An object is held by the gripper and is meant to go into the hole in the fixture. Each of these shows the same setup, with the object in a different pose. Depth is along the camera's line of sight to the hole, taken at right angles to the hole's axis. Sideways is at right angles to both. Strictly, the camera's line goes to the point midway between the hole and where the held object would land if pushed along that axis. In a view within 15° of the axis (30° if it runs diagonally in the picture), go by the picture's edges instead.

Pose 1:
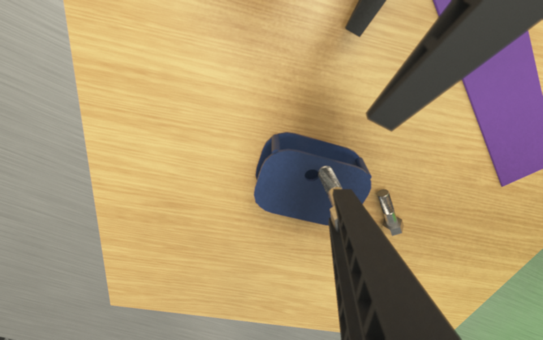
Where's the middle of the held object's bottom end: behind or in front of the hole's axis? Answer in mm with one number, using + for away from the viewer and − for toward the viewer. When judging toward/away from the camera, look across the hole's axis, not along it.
-7.8

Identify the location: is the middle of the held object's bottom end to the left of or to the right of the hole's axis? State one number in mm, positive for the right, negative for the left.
7.4
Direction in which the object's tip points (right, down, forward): [-0.14, -0.58, 0.81]

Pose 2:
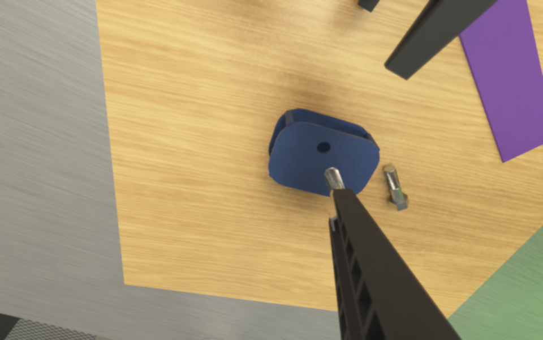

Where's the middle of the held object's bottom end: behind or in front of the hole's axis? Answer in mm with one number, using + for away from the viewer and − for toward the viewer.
0.0

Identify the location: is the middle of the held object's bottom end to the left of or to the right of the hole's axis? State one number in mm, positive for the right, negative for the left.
0.0
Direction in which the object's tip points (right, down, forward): [0.00, -0.55, 0.83]

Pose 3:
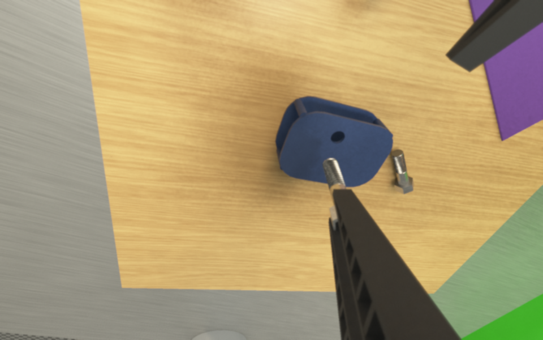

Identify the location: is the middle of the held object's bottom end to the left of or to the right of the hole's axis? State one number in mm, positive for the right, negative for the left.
-10.1
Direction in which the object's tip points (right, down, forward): [-0.06, -0.70, 0.71]

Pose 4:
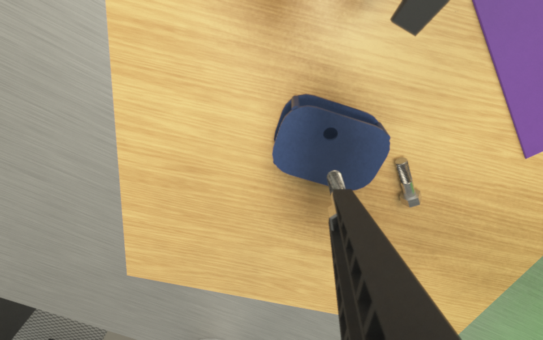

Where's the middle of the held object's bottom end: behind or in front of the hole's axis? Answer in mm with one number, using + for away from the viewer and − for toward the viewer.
12.5

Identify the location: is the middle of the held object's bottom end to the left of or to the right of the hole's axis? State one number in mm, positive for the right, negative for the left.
-3.7
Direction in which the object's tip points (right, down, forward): [0.06, -0.51, 0.86]

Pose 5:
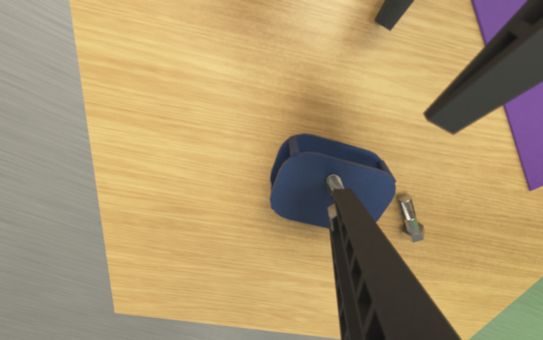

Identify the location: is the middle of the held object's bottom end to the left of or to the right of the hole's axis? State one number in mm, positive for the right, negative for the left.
0.1
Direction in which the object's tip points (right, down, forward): [0.05, -0.44, 0.90]

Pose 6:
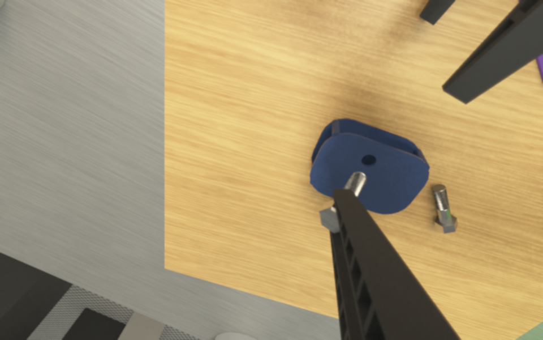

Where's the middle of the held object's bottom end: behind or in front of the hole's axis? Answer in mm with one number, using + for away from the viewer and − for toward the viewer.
-6.7

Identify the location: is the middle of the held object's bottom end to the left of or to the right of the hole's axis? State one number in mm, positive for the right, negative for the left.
-6.5
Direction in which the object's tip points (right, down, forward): [0.52, -0.47, 0.71]

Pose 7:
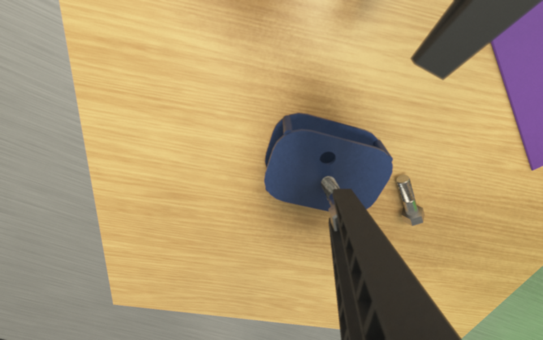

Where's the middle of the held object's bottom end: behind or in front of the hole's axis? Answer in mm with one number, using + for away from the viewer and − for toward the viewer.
12.2

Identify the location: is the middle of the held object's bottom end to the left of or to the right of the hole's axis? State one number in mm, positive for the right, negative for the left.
-3.4
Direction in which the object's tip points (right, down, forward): [-0.05, -0.40, 0.91]

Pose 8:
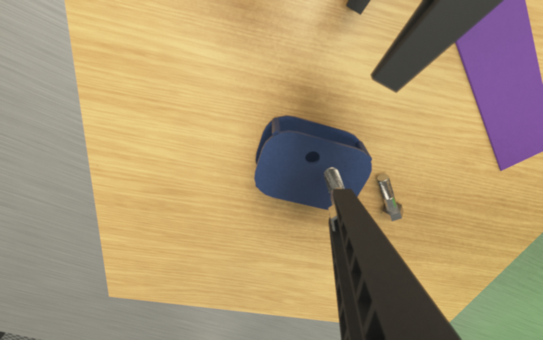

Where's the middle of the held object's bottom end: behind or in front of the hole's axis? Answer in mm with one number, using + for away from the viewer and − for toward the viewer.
2.7

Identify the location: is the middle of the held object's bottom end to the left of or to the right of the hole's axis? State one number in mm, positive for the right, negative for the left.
7.4
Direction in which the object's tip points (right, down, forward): [-0.01, -0.55, 0.83]
